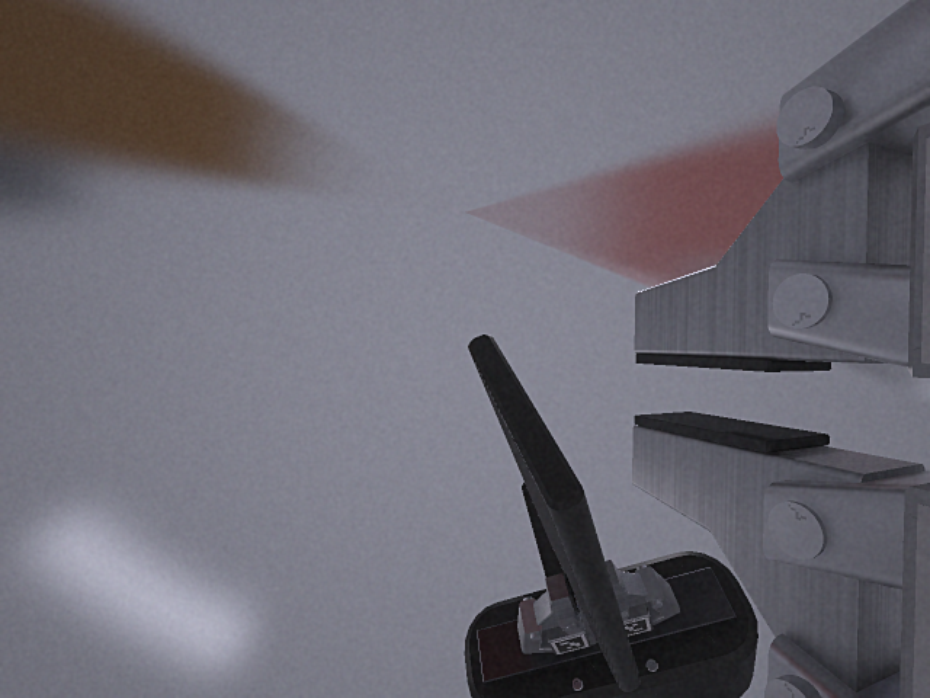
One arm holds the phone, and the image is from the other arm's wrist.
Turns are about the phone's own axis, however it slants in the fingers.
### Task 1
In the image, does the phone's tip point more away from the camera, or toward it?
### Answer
Toward

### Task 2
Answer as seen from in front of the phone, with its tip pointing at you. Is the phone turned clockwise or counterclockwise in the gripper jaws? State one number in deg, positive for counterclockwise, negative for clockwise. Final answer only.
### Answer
10
